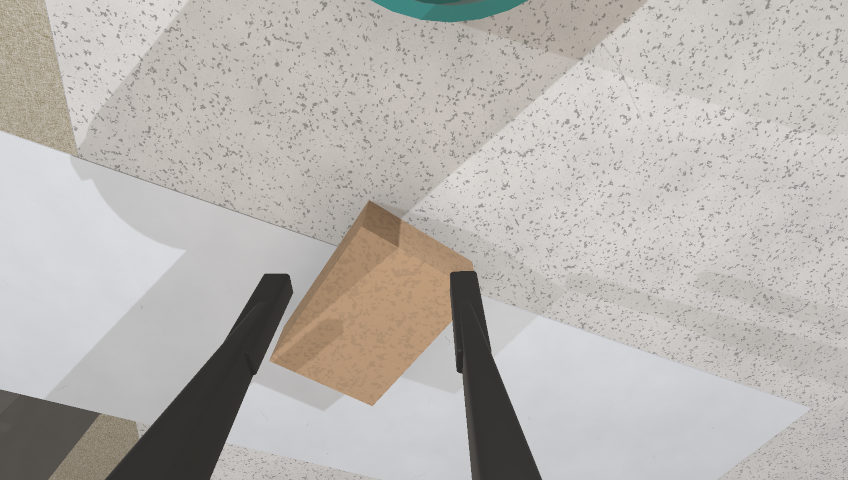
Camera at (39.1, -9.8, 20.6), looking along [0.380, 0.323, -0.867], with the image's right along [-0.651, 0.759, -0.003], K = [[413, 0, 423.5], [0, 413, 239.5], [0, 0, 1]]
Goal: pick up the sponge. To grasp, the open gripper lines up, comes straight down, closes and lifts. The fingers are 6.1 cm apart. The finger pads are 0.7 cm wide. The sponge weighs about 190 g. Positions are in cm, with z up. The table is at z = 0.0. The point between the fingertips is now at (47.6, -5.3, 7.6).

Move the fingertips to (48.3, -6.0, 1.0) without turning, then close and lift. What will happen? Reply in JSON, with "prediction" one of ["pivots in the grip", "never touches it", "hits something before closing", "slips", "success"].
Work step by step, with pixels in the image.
Open fingertips: (309, 210) and (425, 208)
Their height above the table: 1.0 cm
Way in: clear.
The fingers overlap it by 2.0 cm from their tips.
They meet a corner or a slope.
That's too steep for friction to hold.
Answer: {"prediction": "slips"}

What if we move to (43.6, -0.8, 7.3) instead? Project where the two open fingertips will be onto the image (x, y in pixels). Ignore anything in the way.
(448, 277) and (604, 275)

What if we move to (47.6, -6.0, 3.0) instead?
(306, 218) and (434, 216)
